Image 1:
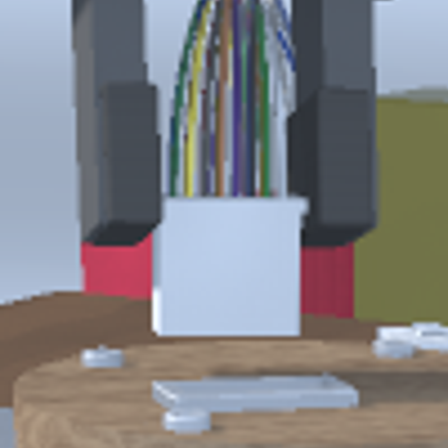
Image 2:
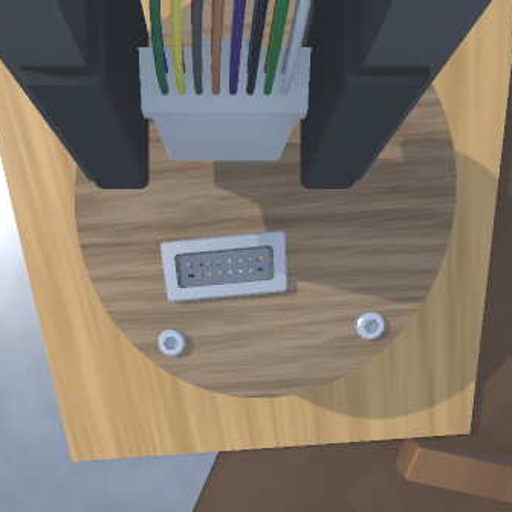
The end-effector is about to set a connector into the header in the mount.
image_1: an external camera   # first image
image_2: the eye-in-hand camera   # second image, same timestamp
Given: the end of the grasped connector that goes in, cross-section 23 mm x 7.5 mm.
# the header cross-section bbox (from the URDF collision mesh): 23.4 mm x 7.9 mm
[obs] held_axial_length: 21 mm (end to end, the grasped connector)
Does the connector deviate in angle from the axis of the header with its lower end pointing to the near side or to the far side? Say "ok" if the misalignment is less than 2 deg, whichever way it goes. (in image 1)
ok

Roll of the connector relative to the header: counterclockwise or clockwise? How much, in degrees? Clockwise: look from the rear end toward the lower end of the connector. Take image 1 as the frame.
clockwise, 5 deg

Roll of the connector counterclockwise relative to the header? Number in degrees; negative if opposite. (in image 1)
-5

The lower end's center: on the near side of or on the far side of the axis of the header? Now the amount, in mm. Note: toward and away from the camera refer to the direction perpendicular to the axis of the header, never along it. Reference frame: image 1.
far side, 24.6 mm

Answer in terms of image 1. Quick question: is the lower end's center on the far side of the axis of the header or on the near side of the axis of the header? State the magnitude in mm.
far side, 24.6 mm

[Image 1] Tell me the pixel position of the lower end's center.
(225, 333)

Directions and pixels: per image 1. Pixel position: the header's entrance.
(254, 385)

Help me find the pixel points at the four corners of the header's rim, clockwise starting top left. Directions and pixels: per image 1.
(174, 383), (319, 378), (335, 387), (187, 393)

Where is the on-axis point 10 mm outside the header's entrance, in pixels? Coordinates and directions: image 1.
(254, 319)

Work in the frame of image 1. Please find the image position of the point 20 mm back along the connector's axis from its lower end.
(226, 206)

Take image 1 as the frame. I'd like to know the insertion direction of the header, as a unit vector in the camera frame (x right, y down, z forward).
[-0.03, 0.93, 0.36]

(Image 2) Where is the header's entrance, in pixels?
(224, 267)

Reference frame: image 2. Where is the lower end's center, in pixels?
(224, 141)

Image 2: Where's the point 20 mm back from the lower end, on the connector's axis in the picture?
(224, 86)

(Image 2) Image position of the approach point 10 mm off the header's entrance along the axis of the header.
(223, 265)

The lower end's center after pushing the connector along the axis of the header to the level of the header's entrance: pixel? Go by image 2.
(225, 147)

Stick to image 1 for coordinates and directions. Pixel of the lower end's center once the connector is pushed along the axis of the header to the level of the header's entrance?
(225, 357)
